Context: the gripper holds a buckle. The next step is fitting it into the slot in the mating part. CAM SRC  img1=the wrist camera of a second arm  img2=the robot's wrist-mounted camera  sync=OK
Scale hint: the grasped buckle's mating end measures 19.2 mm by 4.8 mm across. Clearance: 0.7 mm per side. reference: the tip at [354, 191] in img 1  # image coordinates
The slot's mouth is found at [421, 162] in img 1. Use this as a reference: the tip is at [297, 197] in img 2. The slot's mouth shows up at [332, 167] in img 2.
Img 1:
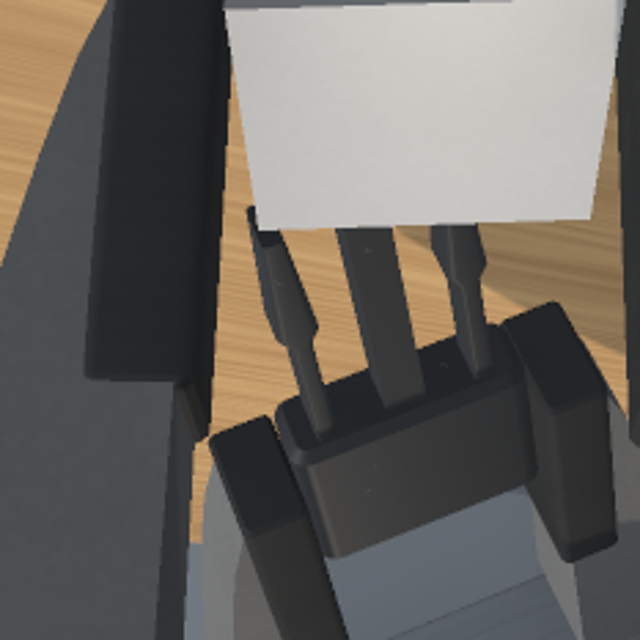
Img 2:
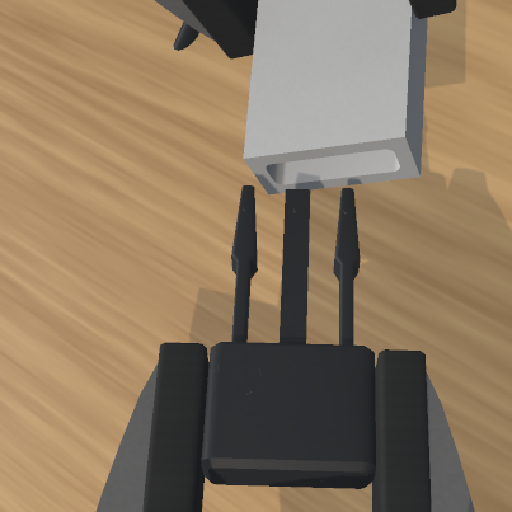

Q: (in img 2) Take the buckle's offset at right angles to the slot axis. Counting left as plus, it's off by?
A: 5 mm
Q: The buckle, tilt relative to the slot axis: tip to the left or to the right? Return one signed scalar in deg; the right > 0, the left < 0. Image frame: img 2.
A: -2
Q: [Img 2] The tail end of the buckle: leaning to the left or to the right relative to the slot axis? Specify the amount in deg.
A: 2° right
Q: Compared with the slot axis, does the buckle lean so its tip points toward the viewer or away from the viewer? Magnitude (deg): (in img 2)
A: 12° away
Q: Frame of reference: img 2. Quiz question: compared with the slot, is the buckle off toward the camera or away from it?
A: Away from it
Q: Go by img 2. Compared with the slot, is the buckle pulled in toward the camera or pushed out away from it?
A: Pushed out
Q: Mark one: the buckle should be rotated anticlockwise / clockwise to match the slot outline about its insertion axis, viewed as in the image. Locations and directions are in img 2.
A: anticlockwise
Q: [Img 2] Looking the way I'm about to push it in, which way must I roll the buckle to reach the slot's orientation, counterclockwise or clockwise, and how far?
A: Counterclockwise, 19°.
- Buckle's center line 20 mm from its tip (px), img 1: [386, 333]
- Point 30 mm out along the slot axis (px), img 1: [421, 327]
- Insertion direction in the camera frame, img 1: [0.00, -0.50, -0.86]
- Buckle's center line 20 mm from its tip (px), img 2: [294, 304]
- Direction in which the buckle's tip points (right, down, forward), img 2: [0.03, -0.91, 0.42]
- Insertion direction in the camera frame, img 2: [0.07, -0.97, 0.22]
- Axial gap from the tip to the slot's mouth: 4 mm
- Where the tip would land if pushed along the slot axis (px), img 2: [299, 172]
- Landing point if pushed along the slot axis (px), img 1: [353, 164]
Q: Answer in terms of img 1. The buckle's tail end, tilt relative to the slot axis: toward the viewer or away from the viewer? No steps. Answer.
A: Toward
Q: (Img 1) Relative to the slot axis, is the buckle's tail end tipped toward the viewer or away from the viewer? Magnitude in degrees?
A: 10° toward
